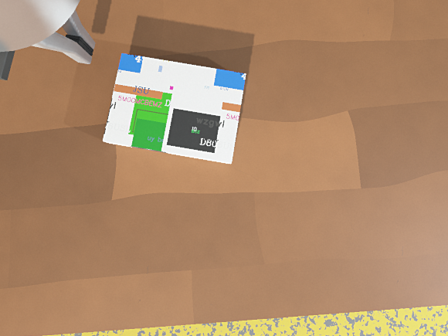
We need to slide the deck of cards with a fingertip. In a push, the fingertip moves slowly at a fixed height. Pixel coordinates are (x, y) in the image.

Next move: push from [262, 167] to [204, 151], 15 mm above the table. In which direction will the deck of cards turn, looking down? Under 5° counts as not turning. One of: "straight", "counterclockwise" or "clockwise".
clockwise
